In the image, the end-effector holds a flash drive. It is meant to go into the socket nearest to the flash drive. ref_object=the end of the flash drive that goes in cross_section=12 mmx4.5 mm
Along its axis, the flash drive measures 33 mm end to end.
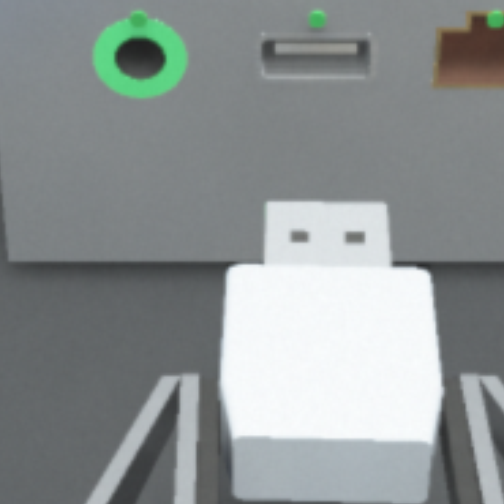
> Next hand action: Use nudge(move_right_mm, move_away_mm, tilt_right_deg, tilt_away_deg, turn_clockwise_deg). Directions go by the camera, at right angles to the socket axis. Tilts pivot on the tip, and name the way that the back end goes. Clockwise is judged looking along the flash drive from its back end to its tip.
nudge(0.3, 0.0, 2, -1, 0)
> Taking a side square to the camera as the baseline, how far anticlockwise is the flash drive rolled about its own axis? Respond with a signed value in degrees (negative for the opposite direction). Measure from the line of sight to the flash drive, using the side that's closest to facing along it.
-2.5
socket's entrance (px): (316, 58)
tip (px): (325, 218)
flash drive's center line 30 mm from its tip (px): (330, 444)
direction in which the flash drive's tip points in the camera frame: [0.04, -0.52, 0.85]
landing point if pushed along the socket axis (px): (313, 58)
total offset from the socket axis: 0.3 mm
